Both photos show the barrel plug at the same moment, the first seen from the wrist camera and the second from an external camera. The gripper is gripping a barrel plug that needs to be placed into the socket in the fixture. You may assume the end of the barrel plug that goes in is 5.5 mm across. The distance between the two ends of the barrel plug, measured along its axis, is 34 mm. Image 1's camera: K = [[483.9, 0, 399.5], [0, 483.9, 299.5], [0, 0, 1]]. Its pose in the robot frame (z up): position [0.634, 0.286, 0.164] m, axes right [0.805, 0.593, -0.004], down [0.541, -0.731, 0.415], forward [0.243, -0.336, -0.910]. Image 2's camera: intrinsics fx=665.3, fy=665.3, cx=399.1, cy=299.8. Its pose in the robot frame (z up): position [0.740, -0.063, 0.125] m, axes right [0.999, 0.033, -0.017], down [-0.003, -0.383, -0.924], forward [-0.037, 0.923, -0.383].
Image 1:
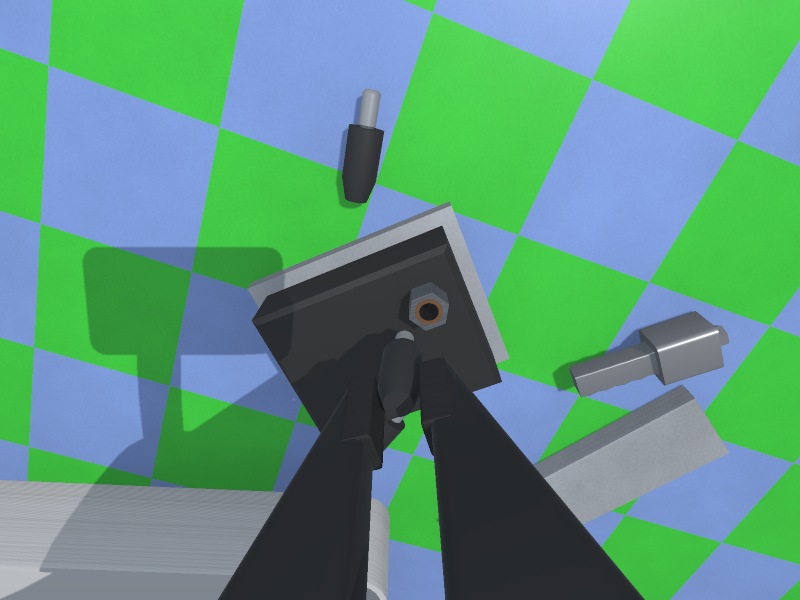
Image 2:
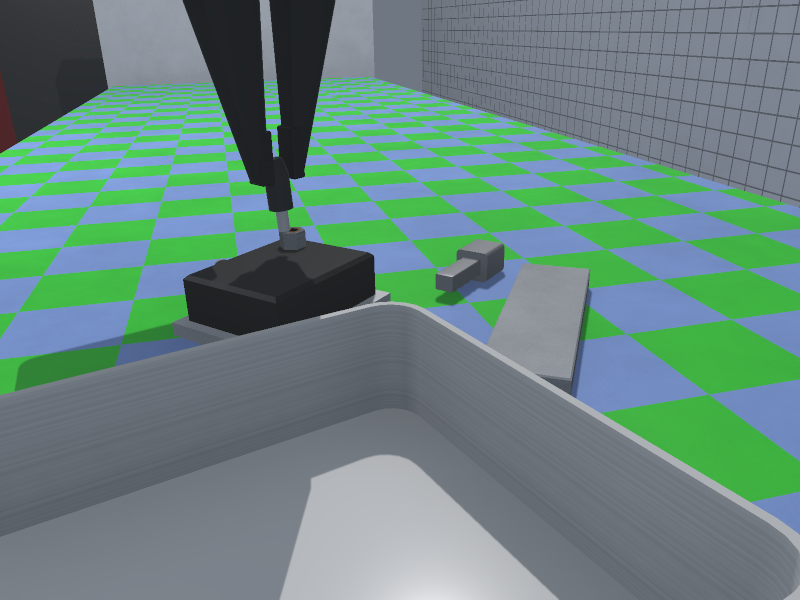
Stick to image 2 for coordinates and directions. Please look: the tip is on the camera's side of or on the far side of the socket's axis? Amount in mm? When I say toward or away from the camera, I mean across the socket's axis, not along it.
9.8 mm to the camera's side

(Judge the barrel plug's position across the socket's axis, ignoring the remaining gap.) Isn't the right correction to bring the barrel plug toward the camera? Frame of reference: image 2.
No

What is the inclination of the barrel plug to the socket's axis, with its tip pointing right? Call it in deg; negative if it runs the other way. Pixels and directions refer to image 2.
3

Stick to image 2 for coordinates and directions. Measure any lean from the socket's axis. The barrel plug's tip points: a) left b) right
b
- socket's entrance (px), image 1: (428, 311)
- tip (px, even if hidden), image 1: (404, 337)
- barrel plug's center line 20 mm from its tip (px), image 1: (401, 373)
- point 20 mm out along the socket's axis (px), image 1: (432, 345)
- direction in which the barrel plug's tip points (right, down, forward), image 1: [0.05, -0.39, 0.92]
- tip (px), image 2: (284, 231)
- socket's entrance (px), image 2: (291, 230)
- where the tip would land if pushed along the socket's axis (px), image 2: (285, 236)
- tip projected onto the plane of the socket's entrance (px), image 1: (404, 334)

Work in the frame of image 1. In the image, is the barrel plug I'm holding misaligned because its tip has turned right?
Yes

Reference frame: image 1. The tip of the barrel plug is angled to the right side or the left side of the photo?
It is angled to the right side.

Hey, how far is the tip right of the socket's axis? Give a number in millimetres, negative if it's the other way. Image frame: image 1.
-7.6

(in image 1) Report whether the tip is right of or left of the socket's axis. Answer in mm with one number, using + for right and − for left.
-7.6
